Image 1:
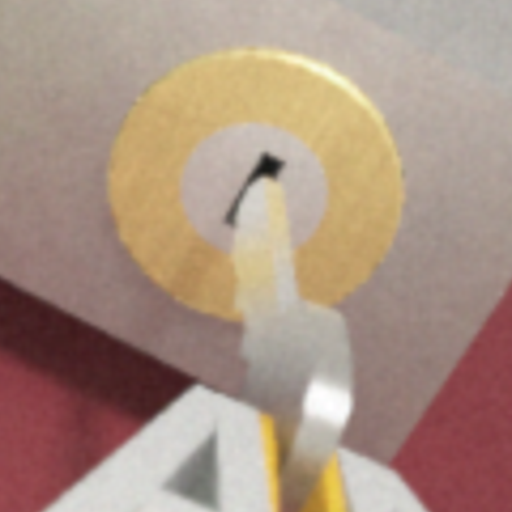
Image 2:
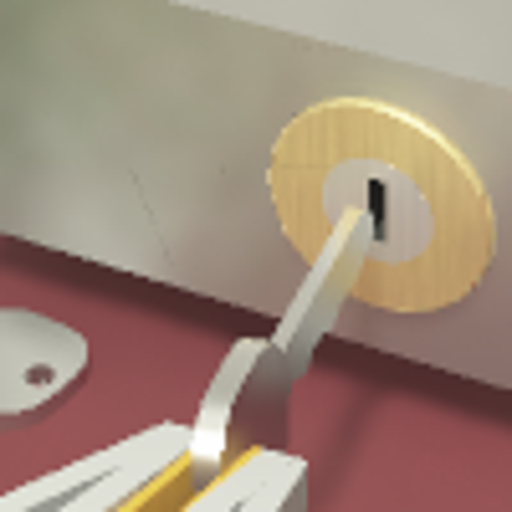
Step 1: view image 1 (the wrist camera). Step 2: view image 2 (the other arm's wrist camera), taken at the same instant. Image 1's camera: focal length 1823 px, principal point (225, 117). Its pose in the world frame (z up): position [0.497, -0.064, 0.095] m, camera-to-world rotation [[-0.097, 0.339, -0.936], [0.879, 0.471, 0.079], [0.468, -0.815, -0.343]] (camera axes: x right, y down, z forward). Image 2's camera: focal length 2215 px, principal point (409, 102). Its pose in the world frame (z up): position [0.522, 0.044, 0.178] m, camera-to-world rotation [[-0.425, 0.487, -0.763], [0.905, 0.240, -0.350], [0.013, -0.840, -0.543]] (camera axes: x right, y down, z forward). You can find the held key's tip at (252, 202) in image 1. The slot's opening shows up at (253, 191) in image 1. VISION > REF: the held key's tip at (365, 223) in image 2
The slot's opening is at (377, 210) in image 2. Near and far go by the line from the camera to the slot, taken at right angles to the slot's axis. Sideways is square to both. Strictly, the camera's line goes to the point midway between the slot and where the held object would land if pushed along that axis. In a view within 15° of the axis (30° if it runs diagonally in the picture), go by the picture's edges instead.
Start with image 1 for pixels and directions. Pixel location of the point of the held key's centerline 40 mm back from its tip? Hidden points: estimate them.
(278, 440)
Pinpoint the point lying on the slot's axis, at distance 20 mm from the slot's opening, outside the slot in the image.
(234, 280)
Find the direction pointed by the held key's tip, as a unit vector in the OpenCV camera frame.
[-0.03, -0.39, 0.92]
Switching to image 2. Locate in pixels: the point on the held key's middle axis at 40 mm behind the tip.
(239, 449)
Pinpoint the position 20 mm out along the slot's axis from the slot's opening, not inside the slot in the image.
(295, 309)
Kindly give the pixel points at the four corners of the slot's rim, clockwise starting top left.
(367, 177), (387, 182), (386, 243), (367, 238)
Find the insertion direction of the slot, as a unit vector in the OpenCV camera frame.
[0.42, -0.49, 0.76]
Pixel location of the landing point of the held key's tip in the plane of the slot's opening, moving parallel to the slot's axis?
(377, 209)
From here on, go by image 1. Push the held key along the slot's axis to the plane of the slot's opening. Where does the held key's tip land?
(255, 189)
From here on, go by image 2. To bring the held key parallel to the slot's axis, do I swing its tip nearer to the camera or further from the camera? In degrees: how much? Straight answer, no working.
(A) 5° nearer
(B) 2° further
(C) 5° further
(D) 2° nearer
A
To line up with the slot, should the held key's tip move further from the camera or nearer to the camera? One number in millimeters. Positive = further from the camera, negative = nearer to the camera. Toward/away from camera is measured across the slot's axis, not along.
+0.2
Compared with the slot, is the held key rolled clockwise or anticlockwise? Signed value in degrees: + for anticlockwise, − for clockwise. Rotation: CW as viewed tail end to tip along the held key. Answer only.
+4
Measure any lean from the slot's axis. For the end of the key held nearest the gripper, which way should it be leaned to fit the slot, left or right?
left
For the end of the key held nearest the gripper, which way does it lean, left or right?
right
